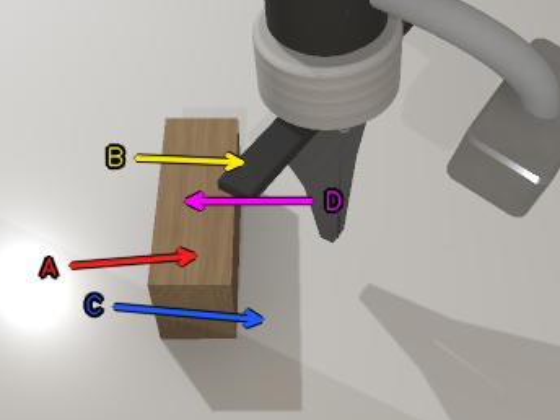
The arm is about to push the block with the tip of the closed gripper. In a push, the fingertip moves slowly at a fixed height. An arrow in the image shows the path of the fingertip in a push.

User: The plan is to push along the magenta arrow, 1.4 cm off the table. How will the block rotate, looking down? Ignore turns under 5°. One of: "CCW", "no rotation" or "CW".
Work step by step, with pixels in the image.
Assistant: The push goes from (310, 200) to (188, 201).
In the image, it goes mostly left.
The center of mass is at (200, 225). Projected to the push's height, it's at (201, 237).
The push's line passes above the center of mass.
Pushing left, above the center of mass, turns it counterclockwise.
Answer: CCW
